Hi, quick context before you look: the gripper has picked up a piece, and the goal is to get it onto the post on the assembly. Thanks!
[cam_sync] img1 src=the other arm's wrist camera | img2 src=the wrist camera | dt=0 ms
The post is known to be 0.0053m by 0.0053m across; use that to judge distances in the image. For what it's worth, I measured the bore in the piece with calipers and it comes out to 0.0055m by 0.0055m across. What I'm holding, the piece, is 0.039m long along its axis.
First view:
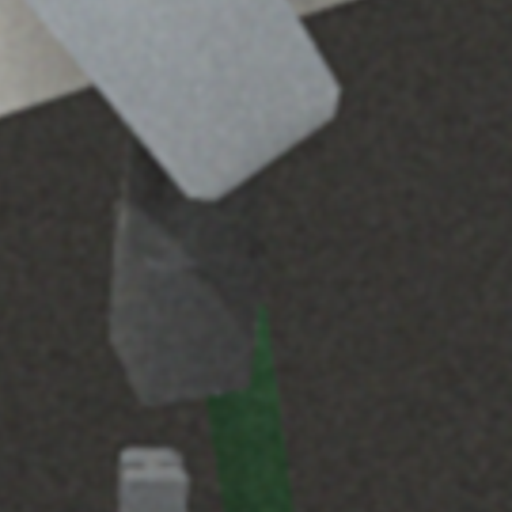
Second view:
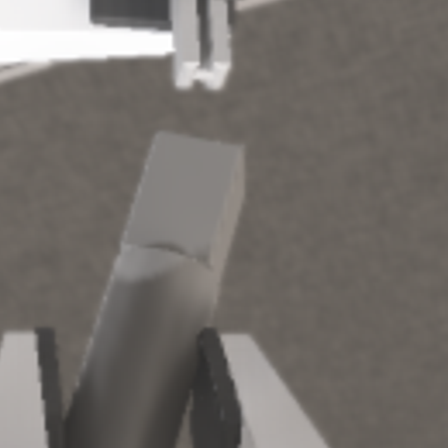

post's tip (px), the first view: (153, 460)
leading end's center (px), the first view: (178, 362)
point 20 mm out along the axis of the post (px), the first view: (162, 245)
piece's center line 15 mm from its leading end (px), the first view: (190, 222)
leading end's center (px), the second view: (201, 161)
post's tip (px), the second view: (203, 79)
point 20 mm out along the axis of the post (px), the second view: (214, 241)
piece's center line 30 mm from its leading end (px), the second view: (128, 405)
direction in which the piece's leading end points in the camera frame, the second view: [0.32, -0.81, 0.50]
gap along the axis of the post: 9.5 mm
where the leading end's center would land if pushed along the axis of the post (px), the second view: (196, 87)
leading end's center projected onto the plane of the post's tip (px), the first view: (174, 462)
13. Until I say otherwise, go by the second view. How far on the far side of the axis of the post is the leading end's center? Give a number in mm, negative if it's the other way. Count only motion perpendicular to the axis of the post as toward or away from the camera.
1.6
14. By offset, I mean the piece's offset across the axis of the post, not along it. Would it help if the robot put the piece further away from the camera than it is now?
No
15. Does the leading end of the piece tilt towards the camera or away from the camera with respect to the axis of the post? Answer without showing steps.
away
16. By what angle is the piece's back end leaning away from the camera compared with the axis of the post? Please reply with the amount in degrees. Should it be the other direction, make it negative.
-5.0
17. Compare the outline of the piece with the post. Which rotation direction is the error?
Counterclockwise
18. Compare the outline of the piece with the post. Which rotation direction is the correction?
Clockwise
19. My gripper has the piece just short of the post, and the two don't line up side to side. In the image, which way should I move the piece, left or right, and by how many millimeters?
Right, 0.8 mm
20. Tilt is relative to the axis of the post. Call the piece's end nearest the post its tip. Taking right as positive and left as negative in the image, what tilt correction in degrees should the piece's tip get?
-17.0°
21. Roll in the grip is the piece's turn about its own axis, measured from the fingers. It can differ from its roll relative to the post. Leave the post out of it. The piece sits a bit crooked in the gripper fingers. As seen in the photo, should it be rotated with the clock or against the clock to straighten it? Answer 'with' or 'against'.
with
